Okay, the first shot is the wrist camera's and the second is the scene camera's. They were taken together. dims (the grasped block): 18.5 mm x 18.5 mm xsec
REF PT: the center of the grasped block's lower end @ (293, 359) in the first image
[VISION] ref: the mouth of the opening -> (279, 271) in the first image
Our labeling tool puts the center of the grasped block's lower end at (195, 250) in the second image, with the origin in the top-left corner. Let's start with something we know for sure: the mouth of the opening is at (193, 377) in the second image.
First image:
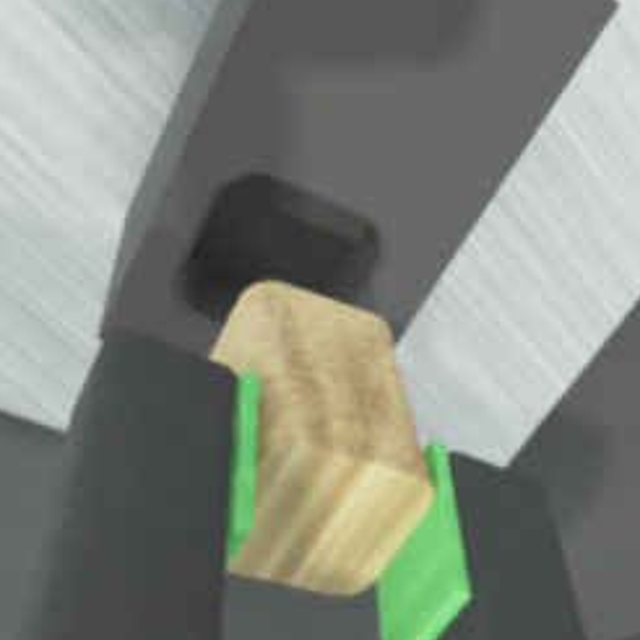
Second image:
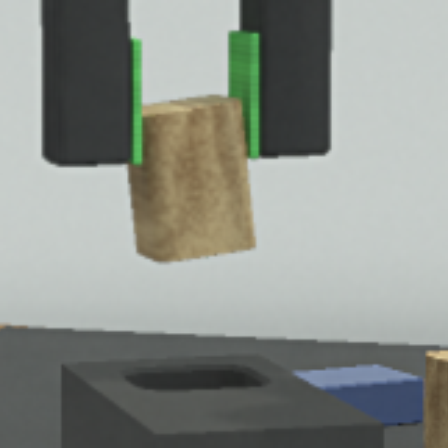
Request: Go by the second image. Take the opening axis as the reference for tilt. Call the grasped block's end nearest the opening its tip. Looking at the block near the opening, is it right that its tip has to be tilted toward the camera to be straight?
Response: Yes
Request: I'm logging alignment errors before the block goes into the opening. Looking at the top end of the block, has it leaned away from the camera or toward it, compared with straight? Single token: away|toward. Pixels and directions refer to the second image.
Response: toward
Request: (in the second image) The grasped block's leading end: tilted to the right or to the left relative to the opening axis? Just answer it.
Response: Right
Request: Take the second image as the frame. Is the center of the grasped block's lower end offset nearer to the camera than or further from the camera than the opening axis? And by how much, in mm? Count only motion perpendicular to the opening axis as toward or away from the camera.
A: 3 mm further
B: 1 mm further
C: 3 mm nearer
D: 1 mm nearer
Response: C
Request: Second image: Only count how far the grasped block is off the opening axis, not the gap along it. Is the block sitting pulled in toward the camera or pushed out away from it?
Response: Pulled in toward the camera, 3 mm.
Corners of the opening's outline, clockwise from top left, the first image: (235, 163), (397, 237), (318, 365), (165, 305)
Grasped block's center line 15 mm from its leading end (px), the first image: (307, 446)
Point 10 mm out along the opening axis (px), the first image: (278, 312)
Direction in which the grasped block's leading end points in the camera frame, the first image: [-0.14, -0.67, 0.73]
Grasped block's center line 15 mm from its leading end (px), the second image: (186, 168)
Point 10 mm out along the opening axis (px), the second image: (193, 323)
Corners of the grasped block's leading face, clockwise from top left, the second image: (132, 251), (230, 236), (261, 248), (159, 264)
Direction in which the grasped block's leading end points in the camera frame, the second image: [0.15, 0.97, 0.17]
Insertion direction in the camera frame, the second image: [0.04, 0.99, 0.17]
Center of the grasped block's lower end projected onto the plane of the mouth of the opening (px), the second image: (195, 380)
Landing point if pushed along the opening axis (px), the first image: (293, 254)
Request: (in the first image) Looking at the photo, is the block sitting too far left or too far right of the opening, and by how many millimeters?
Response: Too far right, 2 mm
